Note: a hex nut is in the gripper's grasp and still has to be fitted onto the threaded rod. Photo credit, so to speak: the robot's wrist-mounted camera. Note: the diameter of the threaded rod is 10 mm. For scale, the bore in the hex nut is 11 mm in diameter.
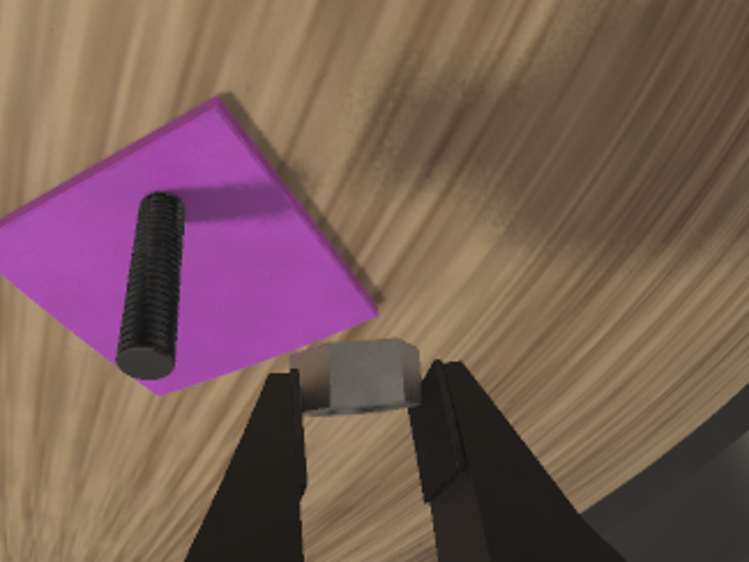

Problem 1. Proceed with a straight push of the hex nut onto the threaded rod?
Not yet. Swing the hex nut's back end 24° toward the viewer, pivoting on its leading end. Move the hex nut 31 mm to the left and 13 mm away from the viewer. Then push it straight on.

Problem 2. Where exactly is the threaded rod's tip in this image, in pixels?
[145, 365]

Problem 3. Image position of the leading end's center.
[354, 351]

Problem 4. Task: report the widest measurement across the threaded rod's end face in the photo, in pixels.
59

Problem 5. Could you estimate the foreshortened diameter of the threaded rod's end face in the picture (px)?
31

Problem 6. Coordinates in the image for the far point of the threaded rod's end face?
[148, 381]

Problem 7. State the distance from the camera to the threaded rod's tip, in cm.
10.1 cm

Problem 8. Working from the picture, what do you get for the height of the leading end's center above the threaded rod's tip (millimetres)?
7

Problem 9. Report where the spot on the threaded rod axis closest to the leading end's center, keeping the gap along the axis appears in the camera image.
[141, 402]

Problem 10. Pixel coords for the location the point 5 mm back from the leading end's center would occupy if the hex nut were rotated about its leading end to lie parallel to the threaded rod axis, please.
[359, 380]

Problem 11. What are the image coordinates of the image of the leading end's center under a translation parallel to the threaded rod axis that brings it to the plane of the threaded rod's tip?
[347, 312]
